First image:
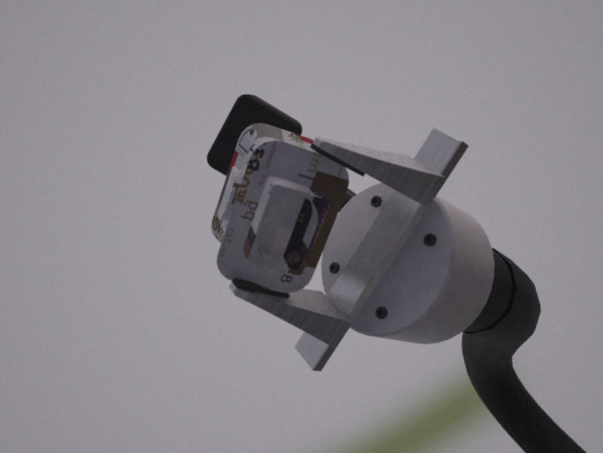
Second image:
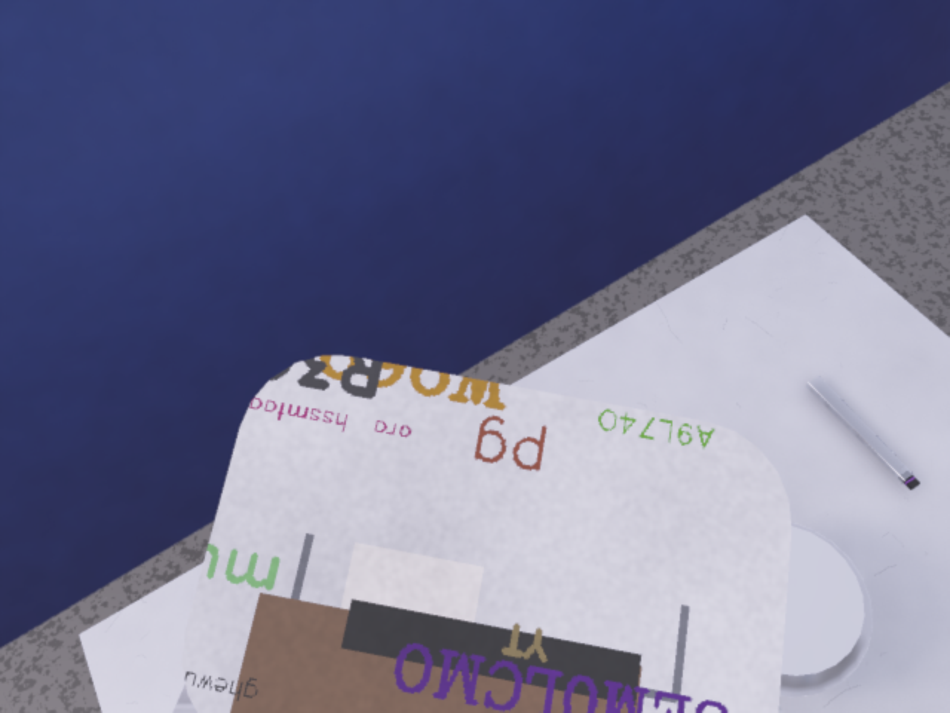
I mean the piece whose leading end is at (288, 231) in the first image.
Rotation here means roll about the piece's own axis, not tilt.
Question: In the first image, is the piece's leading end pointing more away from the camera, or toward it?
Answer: Toward
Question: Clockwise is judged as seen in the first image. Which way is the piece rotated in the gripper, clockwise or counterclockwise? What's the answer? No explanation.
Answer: Counterclockwise
